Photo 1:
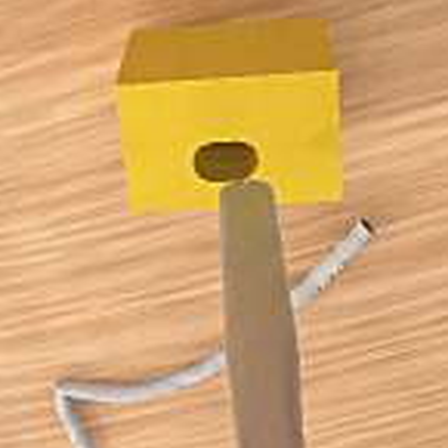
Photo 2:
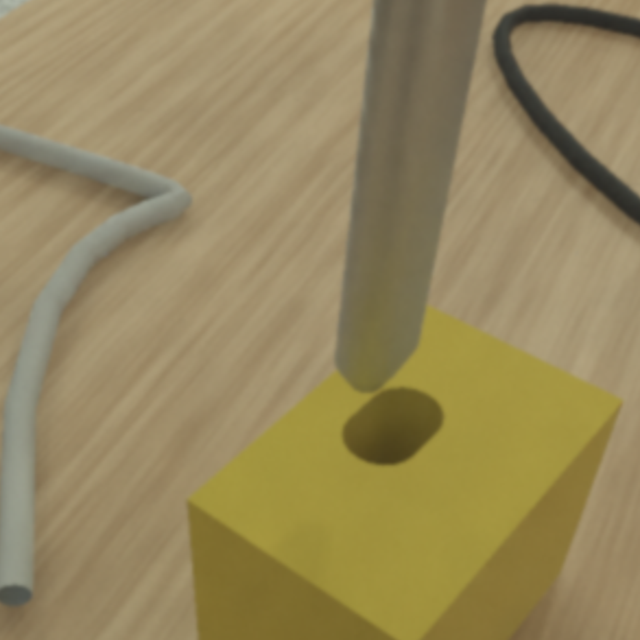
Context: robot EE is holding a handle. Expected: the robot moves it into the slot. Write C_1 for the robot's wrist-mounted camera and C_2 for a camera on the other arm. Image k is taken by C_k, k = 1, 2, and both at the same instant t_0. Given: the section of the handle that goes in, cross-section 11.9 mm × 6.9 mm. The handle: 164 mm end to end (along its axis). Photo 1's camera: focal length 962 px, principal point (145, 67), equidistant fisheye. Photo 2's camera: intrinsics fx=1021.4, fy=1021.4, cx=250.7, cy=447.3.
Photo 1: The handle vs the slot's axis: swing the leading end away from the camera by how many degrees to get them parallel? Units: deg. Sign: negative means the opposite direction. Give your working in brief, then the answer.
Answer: If it were straight, the handle would be seen about 28° from end-on
It's seen about 25° from end-on
Its rear end leans 28 - 25 = 3° toward the camera, so its leading end points away from the camera
So: -3

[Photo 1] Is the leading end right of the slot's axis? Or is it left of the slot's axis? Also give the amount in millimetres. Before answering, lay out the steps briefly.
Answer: Leading end at (245, 188), slot at (225, 162)
Gap along the axis ≈ 11.4 mm
Pushed straight in, it lands at (245, 165)
Its miss has a component of 19.4 px right
Scale that way ≈ 4.38 px/mm
Offset = 19.4 / 4.38 = 4.4 mm
So: 4.4 mm right
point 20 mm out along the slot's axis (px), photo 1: (224, 204)
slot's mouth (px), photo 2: (393, 424)
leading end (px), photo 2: (373, 373)
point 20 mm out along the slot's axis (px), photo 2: (410, 302)
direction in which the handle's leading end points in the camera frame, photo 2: [-0.01, 0.63, 0.78]
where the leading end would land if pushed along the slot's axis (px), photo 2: (366, 439)
